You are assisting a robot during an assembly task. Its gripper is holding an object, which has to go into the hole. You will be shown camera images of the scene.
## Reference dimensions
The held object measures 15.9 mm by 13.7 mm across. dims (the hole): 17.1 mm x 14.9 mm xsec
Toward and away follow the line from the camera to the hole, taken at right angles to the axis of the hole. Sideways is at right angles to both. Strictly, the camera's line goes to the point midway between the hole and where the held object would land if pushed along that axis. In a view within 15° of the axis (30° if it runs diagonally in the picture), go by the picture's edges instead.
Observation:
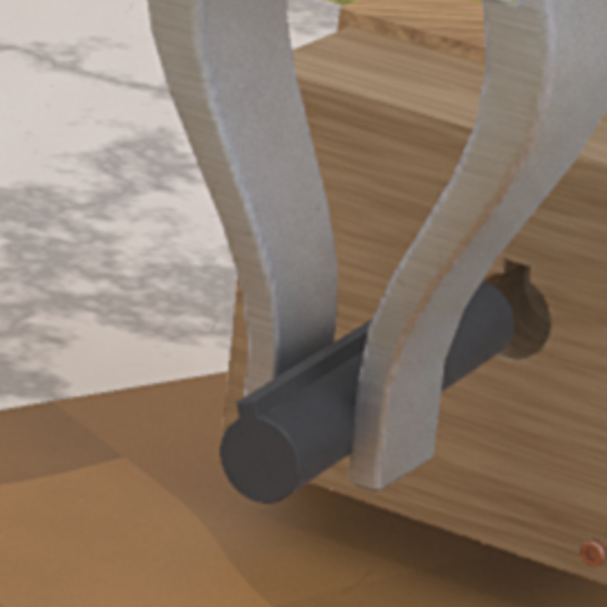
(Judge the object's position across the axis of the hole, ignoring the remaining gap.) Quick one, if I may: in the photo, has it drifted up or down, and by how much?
Up, 2.6 mm
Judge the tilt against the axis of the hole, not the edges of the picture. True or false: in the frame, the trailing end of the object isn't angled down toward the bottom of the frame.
False
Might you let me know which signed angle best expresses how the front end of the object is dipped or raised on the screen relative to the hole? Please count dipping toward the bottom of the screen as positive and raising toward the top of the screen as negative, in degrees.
-1.6°
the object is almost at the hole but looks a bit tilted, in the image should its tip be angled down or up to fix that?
its tip should be angled down.
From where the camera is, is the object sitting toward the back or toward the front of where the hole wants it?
front
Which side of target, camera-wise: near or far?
Near.
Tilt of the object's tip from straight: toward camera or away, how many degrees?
Away, 1.8°
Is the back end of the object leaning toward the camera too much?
Yes
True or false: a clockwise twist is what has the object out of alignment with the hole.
False
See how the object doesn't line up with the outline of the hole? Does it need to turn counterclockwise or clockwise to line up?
clockwise
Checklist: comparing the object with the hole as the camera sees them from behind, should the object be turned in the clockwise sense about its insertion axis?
Yes
